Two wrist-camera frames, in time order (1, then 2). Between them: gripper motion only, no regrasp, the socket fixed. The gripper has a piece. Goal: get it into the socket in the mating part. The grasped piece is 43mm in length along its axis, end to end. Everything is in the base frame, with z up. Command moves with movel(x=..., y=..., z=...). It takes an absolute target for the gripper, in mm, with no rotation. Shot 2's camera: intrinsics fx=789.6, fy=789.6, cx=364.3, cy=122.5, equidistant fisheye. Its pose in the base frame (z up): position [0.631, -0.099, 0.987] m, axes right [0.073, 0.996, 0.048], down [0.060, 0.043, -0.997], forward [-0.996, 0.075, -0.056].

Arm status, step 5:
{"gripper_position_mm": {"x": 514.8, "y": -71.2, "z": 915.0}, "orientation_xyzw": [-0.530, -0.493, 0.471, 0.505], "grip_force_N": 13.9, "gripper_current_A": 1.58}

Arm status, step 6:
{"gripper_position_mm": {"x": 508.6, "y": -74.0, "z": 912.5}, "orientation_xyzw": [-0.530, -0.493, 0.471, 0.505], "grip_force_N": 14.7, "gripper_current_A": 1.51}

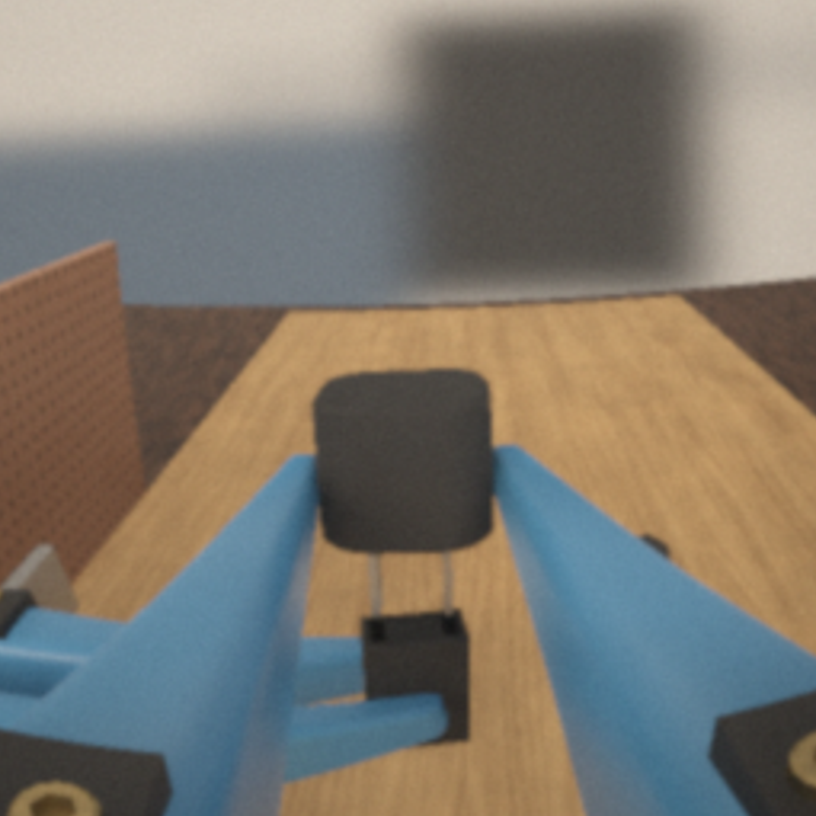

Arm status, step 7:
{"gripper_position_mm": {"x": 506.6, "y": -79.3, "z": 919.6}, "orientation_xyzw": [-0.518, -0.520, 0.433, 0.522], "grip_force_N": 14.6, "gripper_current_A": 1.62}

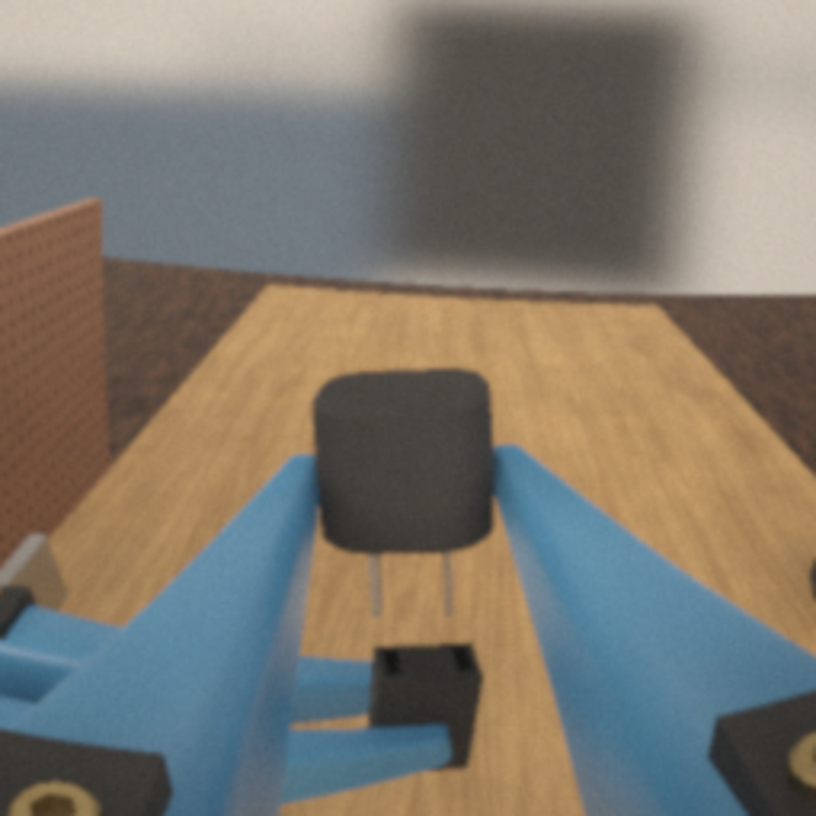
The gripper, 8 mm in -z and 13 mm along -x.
movel(x=493.6, y=-79.3, z=911.6)

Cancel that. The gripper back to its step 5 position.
movel(x=514.8, y=-71.2, z=915.0)

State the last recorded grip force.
14.6 N
